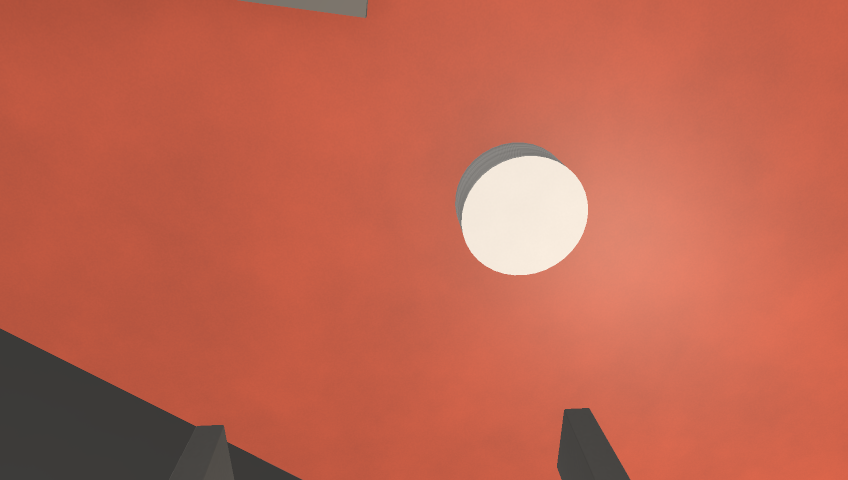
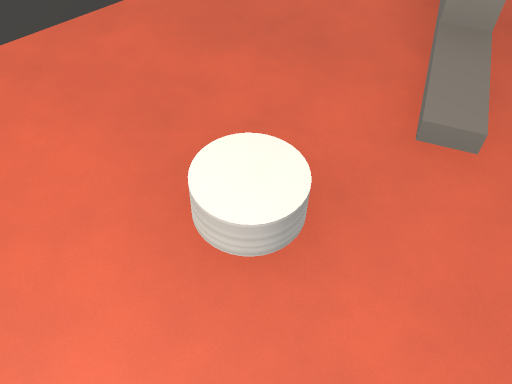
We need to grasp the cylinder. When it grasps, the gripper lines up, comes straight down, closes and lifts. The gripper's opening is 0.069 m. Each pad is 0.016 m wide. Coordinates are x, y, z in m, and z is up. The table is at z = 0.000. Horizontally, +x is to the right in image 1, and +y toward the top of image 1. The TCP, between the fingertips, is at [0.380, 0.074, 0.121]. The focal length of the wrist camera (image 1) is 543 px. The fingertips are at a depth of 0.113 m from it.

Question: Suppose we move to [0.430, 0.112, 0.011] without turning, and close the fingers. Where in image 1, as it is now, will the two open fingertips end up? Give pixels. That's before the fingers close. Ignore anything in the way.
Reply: [429, 143] and [612, 140]

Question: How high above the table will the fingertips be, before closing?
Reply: 0.011 m

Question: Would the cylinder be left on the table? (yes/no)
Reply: yes

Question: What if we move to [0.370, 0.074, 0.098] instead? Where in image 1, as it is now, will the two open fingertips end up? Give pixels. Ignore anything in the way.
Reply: [209, 385] and [490, 373]
